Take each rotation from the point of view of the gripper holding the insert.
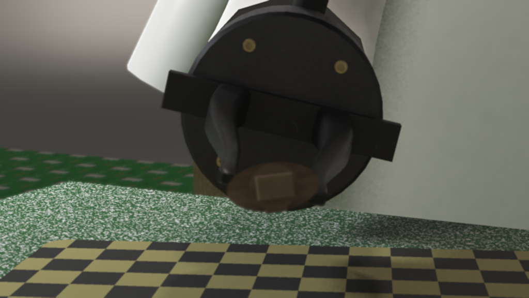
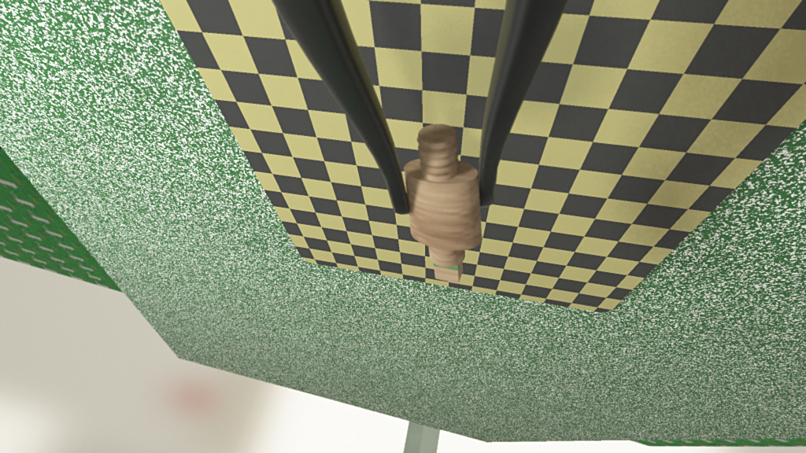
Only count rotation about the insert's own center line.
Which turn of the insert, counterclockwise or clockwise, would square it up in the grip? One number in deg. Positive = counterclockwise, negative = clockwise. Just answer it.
20
